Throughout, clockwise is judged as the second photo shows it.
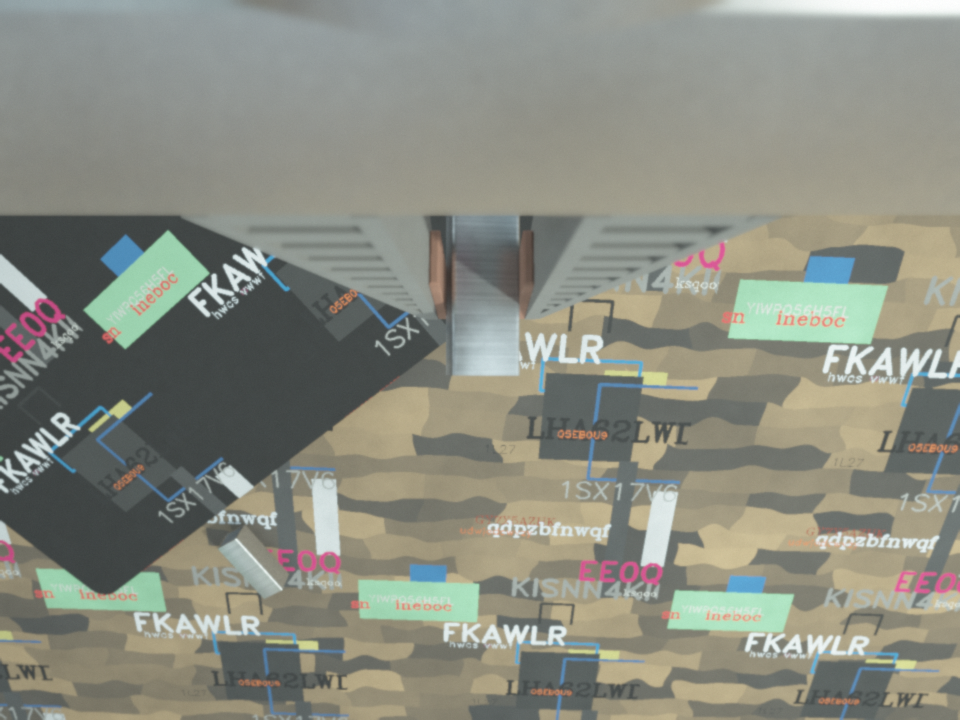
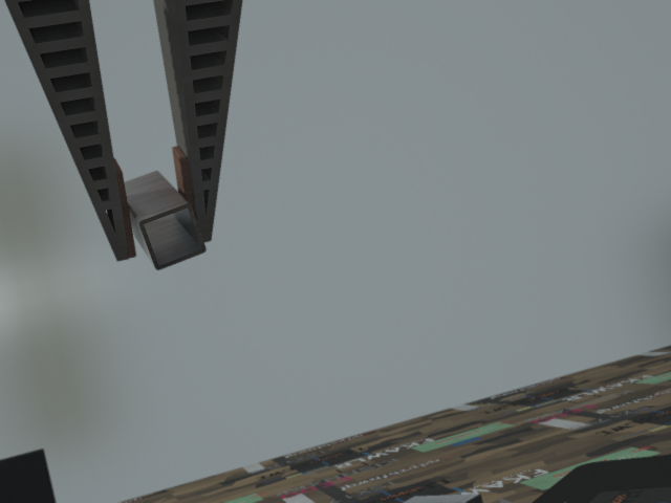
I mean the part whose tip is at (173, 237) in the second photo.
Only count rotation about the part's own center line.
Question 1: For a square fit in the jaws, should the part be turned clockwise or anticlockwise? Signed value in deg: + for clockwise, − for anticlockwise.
9
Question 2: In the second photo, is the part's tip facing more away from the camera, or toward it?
Toward
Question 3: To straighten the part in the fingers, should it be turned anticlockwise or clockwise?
Clockwise
